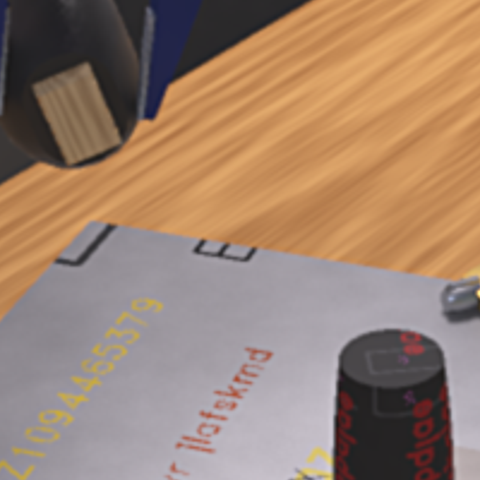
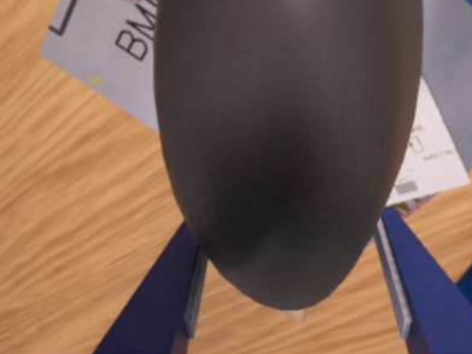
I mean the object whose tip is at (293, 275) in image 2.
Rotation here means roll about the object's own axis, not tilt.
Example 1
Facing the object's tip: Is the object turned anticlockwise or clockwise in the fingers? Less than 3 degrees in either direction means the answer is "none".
Anticlockwise
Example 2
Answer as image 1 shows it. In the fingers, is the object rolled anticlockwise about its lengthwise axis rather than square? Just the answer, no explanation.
Yes
